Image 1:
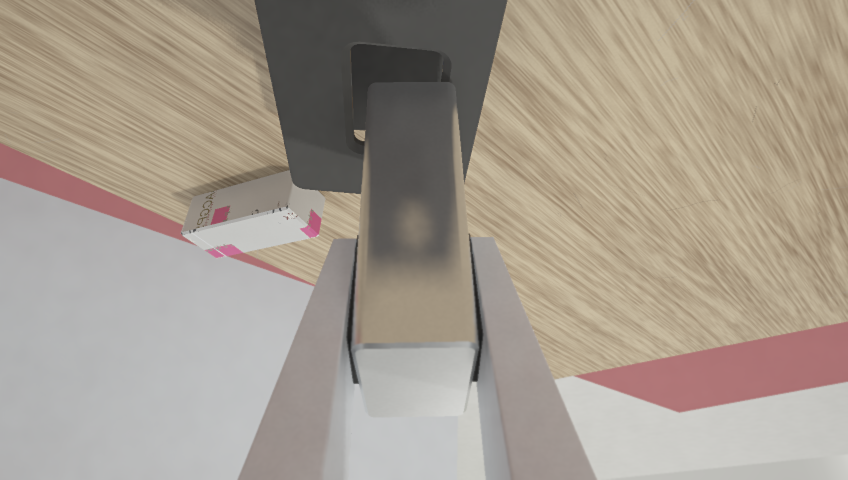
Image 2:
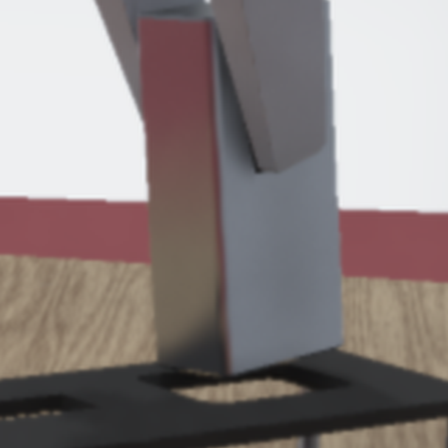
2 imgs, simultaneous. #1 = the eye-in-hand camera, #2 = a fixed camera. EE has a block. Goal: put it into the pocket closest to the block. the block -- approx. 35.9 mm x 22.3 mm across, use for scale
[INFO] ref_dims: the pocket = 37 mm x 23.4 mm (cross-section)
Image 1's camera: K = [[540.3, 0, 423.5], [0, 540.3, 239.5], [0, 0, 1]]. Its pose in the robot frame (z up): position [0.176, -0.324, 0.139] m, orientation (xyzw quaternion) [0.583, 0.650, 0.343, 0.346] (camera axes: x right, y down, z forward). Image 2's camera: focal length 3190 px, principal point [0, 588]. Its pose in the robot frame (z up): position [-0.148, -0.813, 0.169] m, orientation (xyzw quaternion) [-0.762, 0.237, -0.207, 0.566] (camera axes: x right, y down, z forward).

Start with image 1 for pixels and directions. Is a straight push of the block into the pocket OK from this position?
No. Swing the block's rear end 4° to the left and 6° further from the camera, pivoting on its tip. Turn it 4° clockwise, as seen from its rear end. Move the block 0.56 cm to the left and 0.57 cm nearer to the camera. Then guide it straight in.
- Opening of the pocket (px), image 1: [394, 107]
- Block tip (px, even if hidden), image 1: [412, 134]
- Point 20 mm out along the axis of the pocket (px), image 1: [388, 165]
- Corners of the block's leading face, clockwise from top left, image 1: [370, 83], [452, 82], [447, 177], [378, 177]
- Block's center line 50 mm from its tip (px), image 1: [414, 288]
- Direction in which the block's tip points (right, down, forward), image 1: [-0.02, -0.80, 0.60]
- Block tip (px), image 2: [250, 356]
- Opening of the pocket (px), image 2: [245, 381]
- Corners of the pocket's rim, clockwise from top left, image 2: [140, 377], [275, 362], [350, 384], [213, 400]
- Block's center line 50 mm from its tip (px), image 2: [239, 117]
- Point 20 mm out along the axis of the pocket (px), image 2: [252, 285]
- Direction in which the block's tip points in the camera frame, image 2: [0.07, 0.96, 0.28]
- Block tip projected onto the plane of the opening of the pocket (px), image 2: [249, 373]
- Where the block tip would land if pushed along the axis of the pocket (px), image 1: [413, 124]
